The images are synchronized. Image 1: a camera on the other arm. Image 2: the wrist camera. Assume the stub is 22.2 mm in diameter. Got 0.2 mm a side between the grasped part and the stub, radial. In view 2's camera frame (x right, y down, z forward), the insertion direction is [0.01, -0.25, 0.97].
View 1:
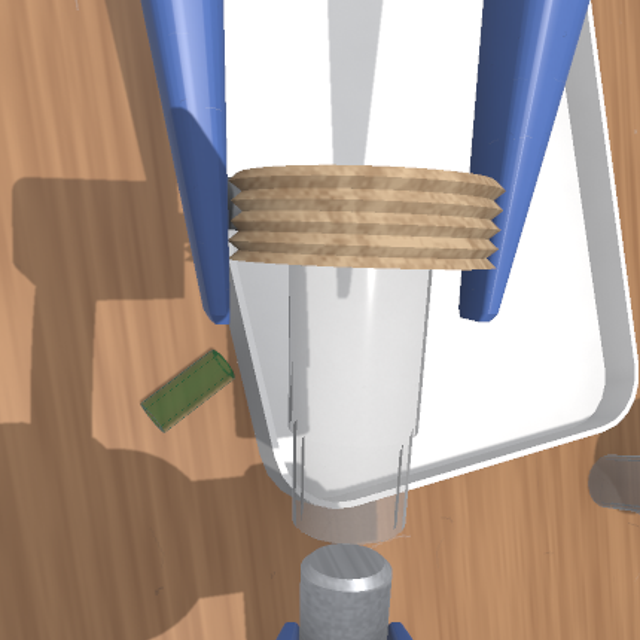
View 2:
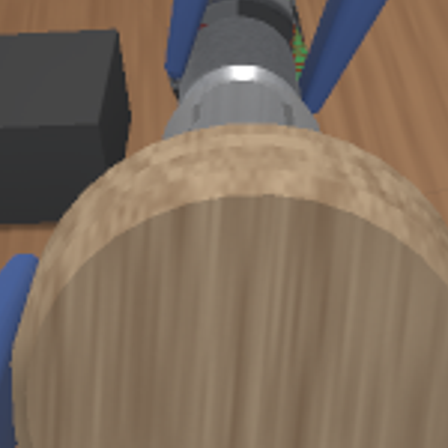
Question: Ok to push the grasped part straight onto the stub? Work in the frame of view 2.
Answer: Yes. It's lined up and straight, so guide it straight on.
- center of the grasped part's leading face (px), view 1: x=348, y=519
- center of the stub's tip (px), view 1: x=346, y=560
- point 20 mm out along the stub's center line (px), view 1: x=350, y=483
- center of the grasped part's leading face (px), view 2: x=242, y=154
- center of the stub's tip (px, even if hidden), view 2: x=241, y=130
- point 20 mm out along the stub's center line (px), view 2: x=243, y=176
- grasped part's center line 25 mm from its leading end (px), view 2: x=245, y=220
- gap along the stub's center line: 10.7 mm
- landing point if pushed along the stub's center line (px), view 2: x=241, y=131
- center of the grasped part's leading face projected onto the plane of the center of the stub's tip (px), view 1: x=346, y=560
